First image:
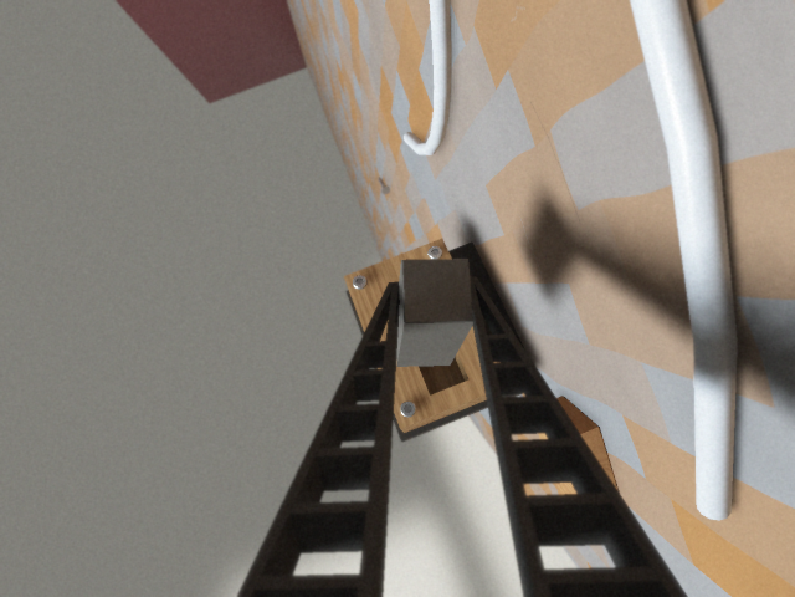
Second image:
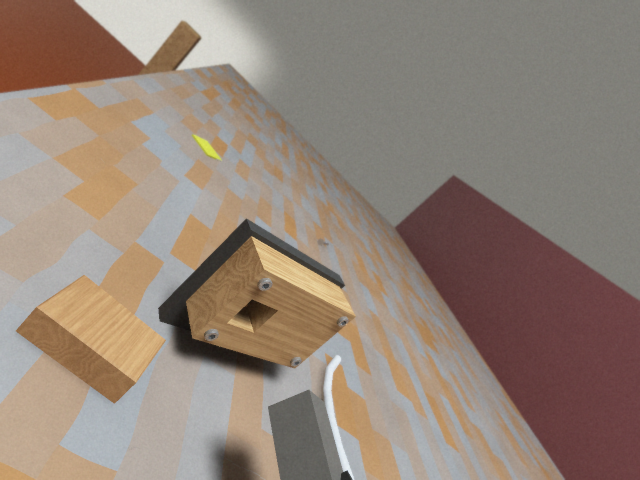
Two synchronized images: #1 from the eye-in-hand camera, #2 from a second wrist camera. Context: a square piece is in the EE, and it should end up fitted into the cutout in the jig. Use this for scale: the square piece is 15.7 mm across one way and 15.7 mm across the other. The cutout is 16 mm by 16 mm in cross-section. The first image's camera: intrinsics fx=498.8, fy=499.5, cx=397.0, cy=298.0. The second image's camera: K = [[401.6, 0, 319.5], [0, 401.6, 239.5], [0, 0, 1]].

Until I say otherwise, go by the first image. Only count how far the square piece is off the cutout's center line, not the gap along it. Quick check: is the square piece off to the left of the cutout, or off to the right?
It's off to the left.
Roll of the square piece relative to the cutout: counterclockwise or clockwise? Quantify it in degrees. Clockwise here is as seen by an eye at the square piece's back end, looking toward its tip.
clockwise, 19 degrees
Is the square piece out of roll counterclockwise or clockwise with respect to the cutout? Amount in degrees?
clockwise, 19 degrees
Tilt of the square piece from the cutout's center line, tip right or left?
left
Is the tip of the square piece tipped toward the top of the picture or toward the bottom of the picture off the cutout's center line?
down
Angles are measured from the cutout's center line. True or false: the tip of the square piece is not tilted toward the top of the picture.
True
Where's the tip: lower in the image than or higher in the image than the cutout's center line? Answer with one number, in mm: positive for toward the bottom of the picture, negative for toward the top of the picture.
0.5
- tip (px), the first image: x=422, y=340
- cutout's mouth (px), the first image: x=441, y=368
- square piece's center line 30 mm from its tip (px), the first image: x=432, y=305
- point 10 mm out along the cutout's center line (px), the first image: x=441, y=362
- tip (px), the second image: x=297, y=403
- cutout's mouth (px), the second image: x=253, y=316
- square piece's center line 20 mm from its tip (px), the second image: x=310, y=464
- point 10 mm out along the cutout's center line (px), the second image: x=258, y=334
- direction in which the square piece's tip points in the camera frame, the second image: [-0.26, -0.71, 0.66]
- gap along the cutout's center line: 44.9 mm
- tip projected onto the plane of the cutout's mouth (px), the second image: x=264, y=309
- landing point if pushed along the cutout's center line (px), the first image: x=426, y=369
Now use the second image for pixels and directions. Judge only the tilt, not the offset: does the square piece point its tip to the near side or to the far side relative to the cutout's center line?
near side
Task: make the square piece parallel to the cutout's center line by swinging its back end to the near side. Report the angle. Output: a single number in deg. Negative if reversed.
4
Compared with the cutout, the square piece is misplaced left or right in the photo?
Right
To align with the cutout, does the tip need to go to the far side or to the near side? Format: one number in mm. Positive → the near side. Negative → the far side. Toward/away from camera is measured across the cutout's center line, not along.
-1.8
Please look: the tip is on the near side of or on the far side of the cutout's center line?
near side
